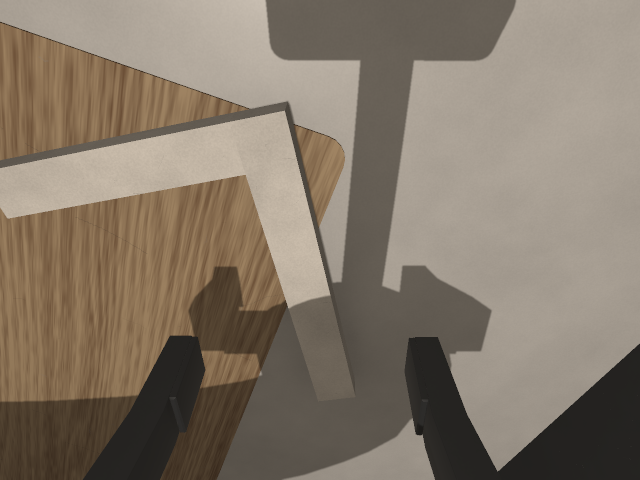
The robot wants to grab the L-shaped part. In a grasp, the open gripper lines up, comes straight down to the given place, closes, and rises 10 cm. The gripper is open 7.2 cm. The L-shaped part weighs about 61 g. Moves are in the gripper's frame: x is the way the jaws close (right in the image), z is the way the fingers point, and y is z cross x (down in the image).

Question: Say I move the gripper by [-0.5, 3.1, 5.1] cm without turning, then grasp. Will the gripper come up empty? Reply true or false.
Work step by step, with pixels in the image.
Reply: Open fingertips: [229, 318] and [375, 319]
Their height above the table: 0.8 cm
Way in: clear.
The fingers overlap it by 0.5 cm from their tips.
Width at the pads: 2.2 cm
Once gripped, the pads press on it head-on.
Weight: about 61 g
Center of mass: [238, 239], 5.7 cm horizontally from the middle of where it's gripped
The pads can hold that.
Answer: false
